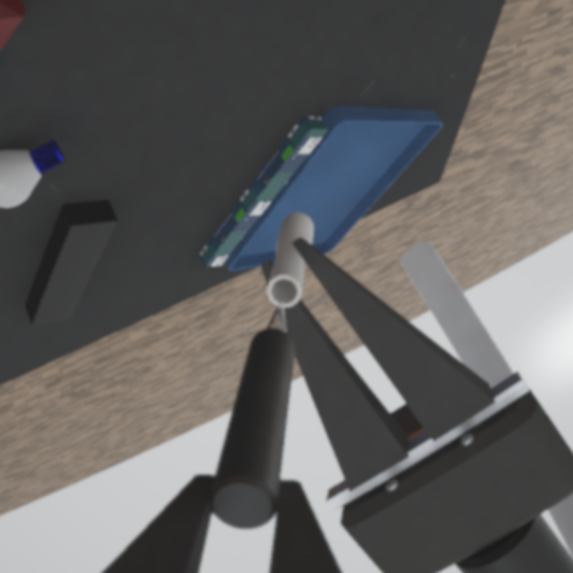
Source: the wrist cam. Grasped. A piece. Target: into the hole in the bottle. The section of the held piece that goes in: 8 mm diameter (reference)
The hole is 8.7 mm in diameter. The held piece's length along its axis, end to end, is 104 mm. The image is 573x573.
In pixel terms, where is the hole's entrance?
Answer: [284, 291]
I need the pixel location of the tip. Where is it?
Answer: [281, 303]
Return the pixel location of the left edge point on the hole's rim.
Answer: [271, 288]
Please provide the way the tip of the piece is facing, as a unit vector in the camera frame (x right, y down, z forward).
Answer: [0.01, -0.23, 0.97]
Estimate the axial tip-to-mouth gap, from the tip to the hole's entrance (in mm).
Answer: 12
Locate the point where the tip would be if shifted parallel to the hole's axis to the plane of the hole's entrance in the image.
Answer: [284, 290]
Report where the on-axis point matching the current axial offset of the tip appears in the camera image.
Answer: [281, 304]
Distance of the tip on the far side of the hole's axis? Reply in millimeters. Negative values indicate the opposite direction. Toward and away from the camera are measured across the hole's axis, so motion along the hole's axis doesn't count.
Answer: 0
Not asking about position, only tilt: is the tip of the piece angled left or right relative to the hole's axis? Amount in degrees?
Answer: 0 degrees
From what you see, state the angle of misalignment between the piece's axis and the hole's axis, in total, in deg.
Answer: 0
